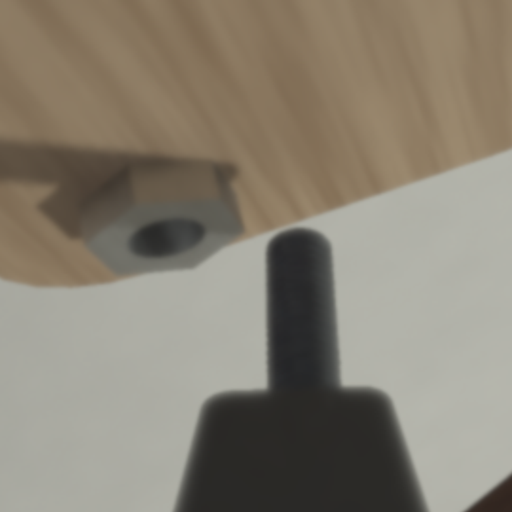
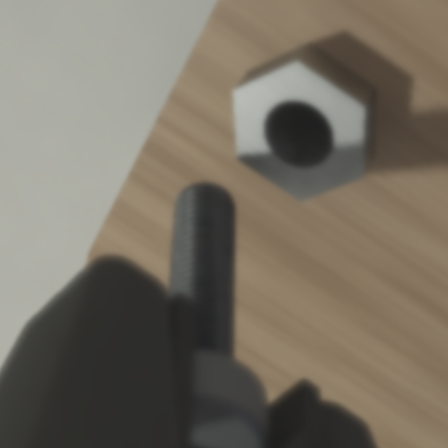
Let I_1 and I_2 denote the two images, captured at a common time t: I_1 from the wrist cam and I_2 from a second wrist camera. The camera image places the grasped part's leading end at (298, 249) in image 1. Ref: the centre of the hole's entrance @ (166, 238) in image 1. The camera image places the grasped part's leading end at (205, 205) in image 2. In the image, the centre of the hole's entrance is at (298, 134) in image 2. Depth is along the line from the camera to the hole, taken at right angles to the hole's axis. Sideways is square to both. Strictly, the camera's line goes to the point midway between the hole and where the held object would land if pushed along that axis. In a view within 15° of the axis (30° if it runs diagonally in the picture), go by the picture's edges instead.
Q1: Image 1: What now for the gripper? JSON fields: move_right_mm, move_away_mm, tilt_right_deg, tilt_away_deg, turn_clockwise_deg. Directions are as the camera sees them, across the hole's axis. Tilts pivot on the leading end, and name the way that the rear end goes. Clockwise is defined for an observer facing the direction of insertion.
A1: {"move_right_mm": -11.0, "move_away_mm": -1.6, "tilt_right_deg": 10, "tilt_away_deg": 17, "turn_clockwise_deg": 0}
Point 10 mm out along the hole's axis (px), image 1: (187, 343)
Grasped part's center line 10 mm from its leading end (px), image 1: (302, 339)
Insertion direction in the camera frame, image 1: [-0.23, -0.83, 0.50]
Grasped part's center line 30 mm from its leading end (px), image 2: (196, 429)
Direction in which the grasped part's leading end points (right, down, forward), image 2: [0.00, -0.71, 0.70]
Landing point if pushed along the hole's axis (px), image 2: (217, 189)
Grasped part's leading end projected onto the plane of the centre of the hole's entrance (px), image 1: (290, 218)

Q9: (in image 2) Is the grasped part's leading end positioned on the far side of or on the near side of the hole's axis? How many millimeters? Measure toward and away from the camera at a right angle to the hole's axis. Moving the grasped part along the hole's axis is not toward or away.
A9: Far side, 10.6 mm

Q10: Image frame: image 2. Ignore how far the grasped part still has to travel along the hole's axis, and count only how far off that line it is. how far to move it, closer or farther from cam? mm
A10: closer, 10.6 mm
